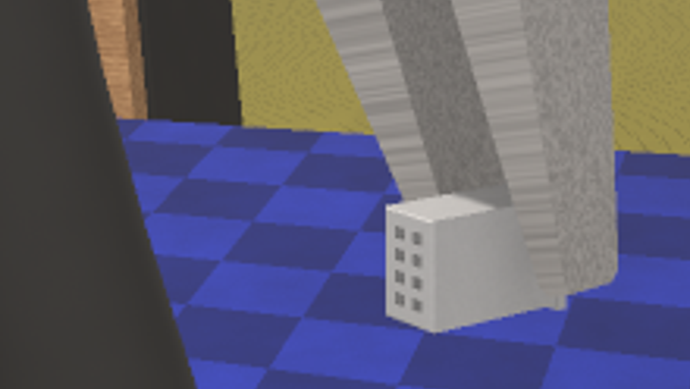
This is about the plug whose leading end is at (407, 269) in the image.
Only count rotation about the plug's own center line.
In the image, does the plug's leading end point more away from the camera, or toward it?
toward

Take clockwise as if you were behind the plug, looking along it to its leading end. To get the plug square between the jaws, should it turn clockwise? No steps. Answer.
yes

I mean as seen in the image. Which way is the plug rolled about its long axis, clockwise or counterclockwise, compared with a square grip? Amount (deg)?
clockwise, 17 deg

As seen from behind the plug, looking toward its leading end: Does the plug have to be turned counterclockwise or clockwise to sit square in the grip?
clockwise
